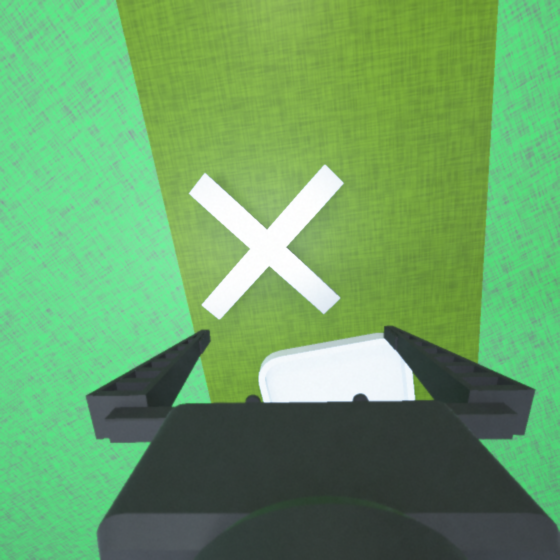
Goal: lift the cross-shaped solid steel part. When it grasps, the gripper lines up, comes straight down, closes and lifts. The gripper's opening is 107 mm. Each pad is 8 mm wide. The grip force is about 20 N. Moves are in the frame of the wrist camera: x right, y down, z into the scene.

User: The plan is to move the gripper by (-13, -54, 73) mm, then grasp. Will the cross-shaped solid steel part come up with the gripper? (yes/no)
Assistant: yes
